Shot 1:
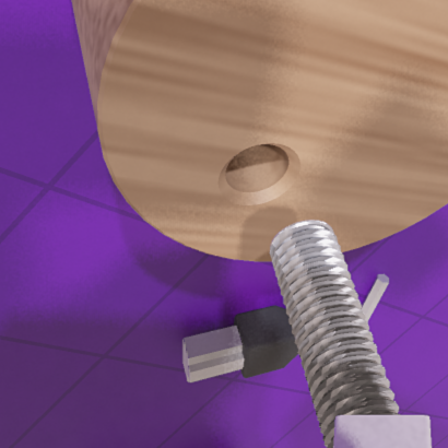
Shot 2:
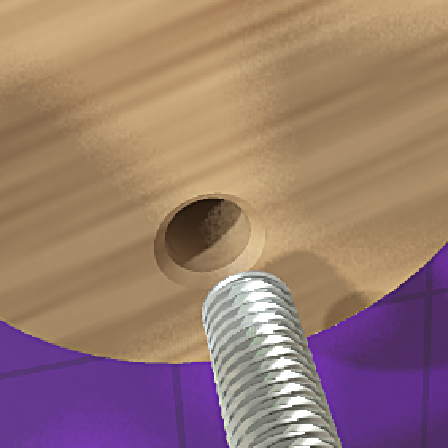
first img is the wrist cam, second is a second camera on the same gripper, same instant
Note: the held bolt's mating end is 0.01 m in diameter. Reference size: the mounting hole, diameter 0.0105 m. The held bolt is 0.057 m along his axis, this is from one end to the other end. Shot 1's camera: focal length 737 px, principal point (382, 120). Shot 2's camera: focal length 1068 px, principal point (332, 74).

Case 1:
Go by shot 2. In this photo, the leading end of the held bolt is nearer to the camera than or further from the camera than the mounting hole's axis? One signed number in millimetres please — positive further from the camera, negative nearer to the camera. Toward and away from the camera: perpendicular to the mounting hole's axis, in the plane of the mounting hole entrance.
-1.2
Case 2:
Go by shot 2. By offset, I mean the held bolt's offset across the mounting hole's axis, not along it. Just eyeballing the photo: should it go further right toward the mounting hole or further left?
It should go further left.
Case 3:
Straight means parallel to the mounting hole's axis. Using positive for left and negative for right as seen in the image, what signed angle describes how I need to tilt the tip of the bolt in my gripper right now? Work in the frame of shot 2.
3°
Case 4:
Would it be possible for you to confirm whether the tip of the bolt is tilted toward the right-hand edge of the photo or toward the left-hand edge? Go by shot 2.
It is tilted toward the right-hand edge.
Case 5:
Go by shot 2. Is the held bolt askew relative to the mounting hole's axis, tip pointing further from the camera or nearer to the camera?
Nearer
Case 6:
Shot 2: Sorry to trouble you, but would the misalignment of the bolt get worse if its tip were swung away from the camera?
No
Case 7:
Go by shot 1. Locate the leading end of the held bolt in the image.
(301, 240)
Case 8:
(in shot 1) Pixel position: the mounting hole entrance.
(260, 175)
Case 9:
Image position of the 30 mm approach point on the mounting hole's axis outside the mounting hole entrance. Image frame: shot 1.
(323, 330)
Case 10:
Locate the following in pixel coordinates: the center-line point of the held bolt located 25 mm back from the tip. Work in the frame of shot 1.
(352, 396)
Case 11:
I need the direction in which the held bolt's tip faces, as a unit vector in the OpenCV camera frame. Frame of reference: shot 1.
[-0.32, -0.65, 0.69]
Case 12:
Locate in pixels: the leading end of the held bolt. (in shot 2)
(246, 304)
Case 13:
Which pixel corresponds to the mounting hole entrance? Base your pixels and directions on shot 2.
(210, 242)
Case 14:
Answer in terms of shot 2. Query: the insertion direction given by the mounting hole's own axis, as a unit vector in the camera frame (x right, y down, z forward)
[-0.28, -0.41, 0.87]
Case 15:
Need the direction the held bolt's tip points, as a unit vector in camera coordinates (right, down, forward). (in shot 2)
[-0.24, -0.47, 0.85]
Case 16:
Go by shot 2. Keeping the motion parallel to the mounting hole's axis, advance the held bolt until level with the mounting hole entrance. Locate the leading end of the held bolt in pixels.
(220, 229)
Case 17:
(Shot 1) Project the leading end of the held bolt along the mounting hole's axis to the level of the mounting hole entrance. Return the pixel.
(272, 171)
